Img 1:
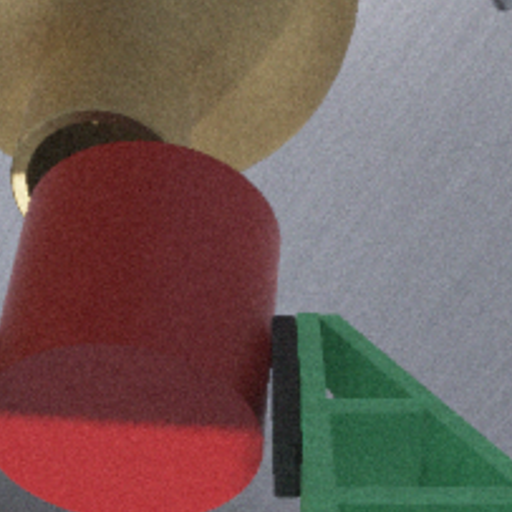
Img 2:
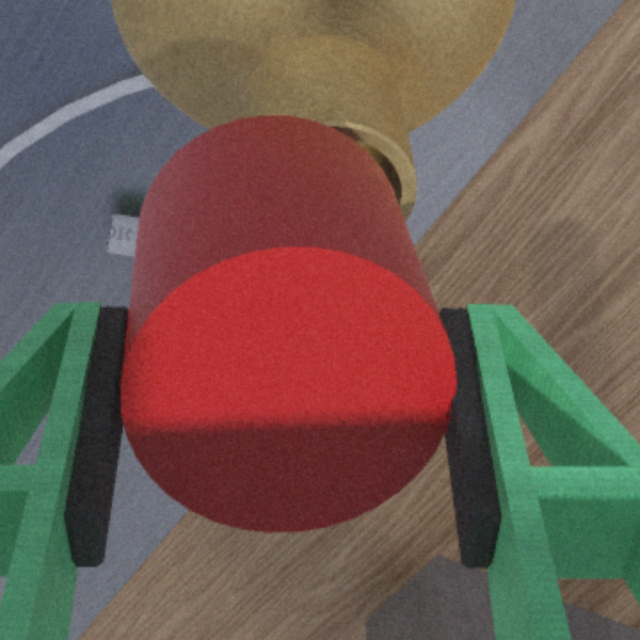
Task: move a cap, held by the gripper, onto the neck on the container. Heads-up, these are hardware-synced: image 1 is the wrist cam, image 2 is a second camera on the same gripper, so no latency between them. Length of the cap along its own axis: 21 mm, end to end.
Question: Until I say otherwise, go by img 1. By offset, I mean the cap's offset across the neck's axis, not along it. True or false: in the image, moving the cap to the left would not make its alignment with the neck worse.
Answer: True

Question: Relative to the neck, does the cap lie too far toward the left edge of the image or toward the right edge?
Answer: It lies too far toward the right edge.

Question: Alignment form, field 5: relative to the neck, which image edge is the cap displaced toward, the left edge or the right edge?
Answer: Right edge

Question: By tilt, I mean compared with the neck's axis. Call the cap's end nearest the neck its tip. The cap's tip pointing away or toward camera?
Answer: toward

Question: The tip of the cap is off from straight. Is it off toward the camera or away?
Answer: toward
